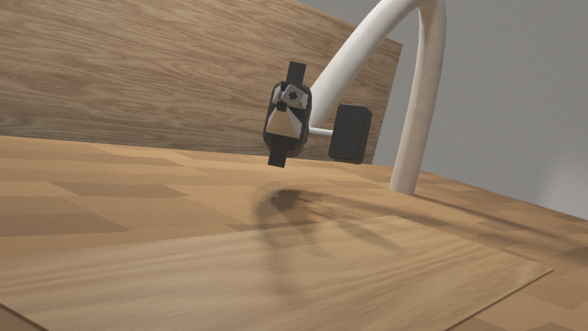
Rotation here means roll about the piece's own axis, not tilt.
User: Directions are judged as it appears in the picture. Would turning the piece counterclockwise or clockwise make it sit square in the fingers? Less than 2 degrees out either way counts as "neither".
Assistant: counterclockwise
